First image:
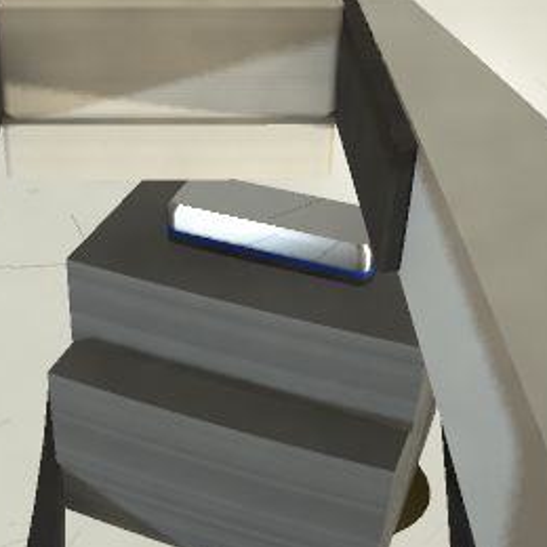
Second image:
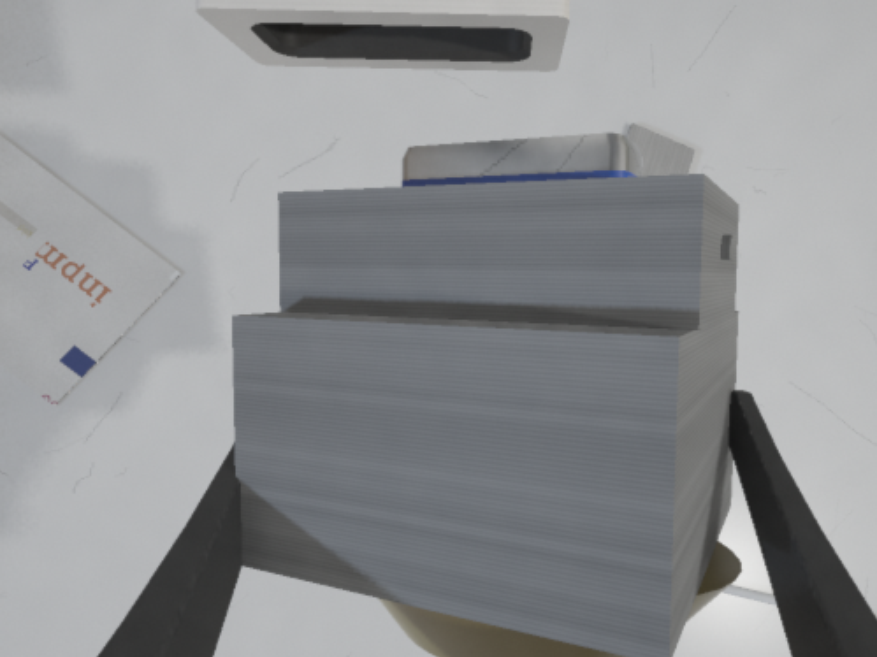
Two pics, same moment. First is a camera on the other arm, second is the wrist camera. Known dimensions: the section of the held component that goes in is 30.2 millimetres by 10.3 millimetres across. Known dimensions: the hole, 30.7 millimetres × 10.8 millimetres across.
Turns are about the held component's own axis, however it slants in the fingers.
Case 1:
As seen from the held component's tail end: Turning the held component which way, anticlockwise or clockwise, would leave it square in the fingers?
clockwise

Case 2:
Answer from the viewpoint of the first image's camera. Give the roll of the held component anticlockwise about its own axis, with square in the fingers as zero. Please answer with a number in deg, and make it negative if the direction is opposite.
-24.5

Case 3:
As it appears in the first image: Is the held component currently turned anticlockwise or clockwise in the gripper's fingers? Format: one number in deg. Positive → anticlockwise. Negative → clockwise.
-24.5

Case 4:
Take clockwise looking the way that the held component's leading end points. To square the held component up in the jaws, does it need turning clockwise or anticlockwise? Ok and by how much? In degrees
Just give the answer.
clockwise, 24.5°
